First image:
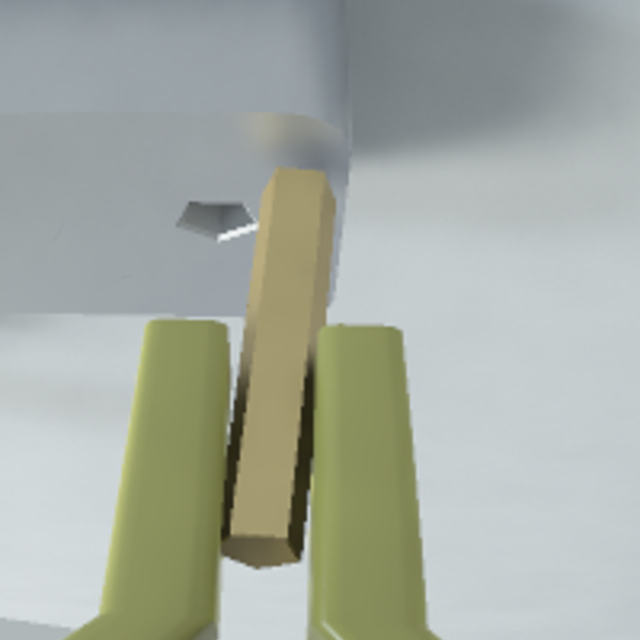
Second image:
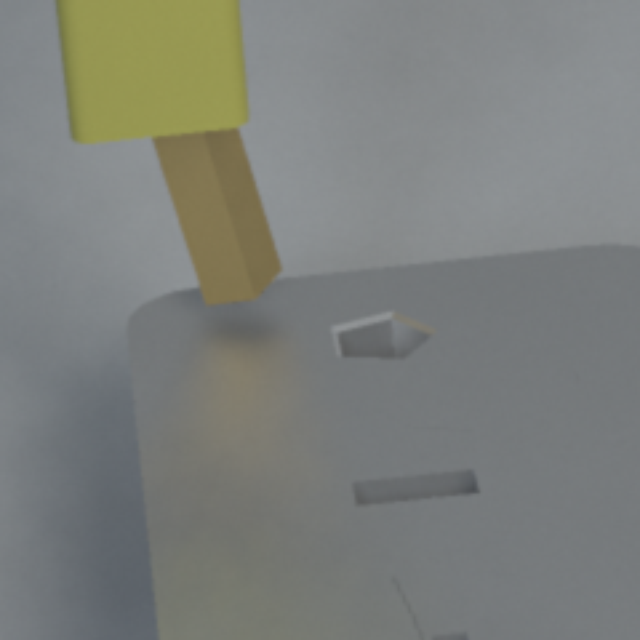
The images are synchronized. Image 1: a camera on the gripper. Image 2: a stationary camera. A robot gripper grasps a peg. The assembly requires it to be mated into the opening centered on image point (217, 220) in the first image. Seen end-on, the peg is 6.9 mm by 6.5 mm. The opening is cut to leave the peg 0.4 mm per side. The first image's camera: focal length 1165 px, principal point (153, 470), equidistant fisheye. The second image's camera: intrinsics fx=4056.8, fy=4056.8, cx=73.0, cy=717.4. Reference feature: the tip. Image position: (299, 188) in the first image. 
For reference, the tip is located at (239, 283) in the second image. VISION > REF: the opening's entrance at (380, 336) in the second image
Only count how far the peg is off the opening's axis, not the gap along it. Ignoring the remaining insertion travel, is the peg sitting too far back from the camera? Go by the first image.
No.

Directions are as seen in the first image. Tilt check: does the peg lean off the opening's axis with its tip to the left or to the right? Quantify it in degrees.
4.6° right

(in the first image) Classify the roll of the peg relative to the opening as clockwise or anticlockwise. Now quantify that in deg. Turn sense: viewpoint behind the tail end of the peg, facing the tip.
0.4° clockwise

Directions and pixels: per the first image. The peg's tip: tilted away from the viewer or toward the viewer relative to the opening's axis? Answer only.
Away

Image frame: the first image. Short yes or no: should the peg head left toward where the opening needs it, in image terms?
Yes

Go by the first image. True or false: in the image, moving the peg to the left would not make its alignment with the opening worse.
True
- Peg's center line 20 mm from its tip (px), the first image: (279, 373)
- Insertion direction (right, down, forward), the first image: [0.06, -0.96, 0.27]
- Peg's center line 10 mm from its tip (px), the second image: (205, 177)
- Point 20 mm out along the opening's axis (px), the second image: (364, 100)
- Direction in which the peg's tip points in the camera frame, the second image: [0.29, 0.77, 0.56]
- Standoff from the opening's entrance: 2 mm
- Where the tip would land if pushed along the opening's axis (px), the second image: (241, 307)
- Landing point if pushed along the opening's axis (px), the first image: (299, 169)
